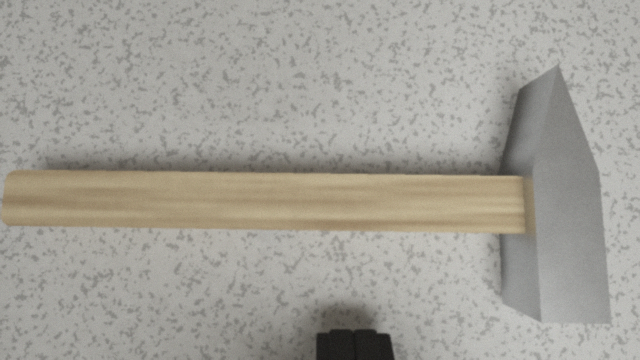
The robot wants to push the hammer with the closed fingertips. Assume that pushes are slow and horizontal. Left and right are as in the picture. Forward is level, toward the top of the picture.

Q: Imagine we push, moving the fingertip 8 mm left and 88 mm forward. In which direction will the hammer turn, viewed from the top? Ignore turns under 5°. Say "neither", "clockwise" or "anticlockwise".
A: clockwise
